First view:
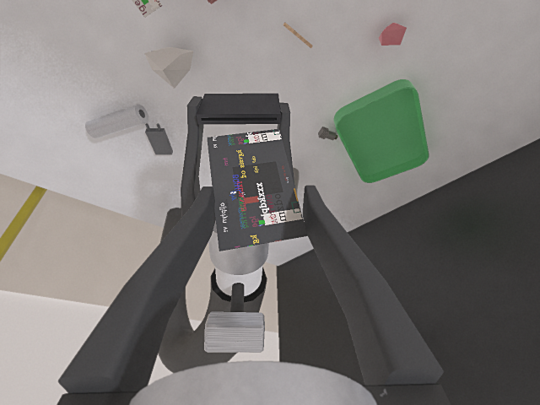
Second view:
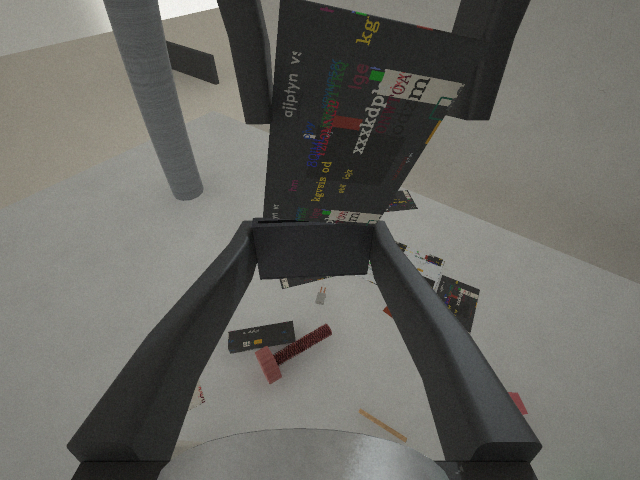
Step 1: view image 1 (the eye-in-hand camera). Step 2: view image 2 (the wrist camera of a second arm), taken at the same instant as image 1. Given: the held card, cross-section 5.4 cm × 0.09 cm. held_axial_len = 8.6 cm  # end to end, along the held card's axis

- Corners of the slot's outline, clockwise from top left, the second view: (258, 220), (367, 216), (367, 219), (257, 223)
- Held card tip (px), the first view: (243, 133)
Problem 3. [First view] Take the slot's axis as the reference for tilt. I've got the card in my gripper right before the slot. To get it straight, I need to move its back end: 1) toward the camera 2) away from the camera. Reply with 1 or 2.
1
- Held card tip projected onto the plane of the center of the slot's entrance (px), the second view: (320, 230)
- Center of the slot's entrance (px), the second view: (313, 220)
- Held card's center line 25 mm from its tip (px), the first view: (248, 160)
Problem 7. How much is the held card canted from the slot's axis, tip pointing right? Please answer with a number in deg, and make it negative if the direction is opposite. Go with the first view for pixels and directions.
-13.0
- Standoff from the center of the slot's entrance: 5.1 mm
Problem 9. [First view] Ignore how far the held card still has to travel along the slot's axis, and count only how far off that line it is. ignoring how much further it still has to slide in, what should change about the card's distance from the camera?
make it closer
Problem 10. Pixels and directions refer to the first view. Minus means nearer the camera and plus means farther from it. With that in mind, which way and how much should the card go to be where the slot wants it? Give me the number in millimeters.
-7.9 mm
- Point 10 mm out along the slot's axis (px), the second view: (313, 203)
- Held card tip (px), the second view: (320, 221)
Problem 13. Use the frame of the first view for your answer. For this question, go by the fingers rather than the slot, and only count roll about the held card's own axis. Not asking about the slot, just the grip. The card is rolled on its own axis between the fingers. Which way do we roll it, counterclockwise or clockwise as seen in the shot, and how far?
Counterclockwise, 1.7°
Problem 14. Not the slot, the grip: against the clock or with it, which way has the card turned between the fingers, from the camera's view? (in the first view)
with
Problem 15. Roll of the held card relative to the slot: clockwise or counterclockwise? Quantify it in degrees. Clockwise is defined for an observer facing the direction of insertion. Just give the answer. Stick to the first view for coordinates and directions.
0.0 degrees
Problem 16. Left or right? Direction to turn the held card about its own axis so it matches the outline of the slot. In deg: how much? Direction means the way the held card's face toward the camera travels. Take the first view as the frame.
0.0 degrees
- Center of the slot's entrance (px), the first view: (239, 119)
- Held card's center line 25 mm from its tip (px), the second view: (333, 186)
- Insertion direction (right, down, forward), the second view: [-0.01, 0.78, 0.63]
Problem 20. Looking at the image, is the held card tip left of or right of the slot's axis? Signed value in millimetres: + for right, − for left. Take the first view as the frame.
4.5
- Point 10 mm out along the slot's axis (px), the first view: (238, 125)
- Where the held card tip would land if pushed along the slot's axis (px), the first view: (244, 129)
